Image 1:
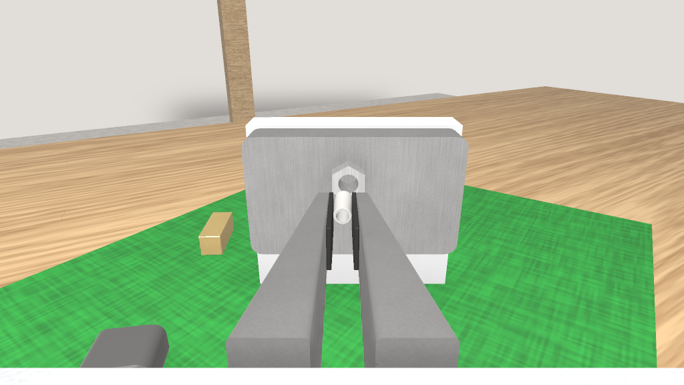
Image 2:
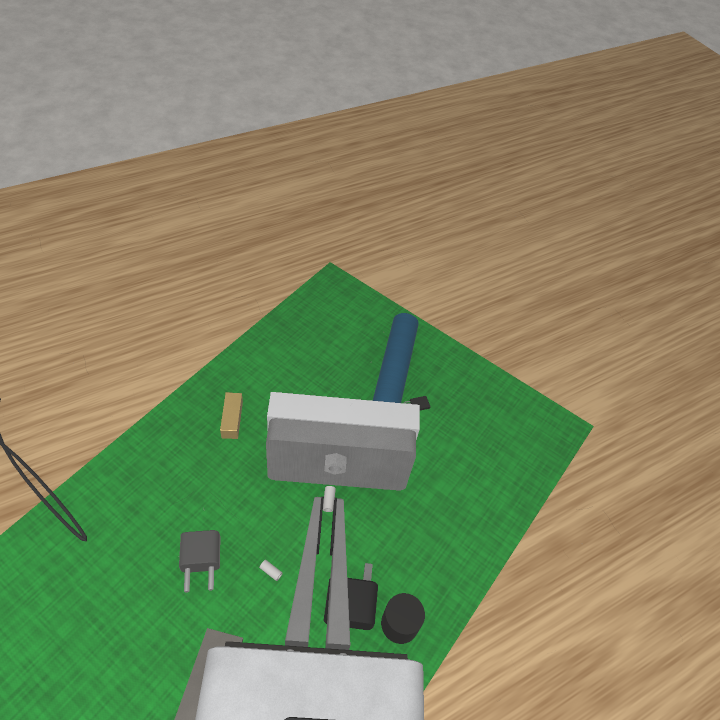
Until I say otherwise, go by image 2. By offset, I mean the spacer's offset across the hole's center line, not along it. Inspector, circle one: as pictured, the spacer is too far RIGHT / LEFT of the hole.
Left
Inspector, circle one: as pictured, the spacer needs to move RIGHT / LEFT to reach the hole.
Right
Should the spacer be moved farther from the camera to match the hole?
No
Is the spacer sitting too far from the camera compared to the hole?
Yes
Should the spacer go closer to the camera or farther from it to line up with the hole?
Closer
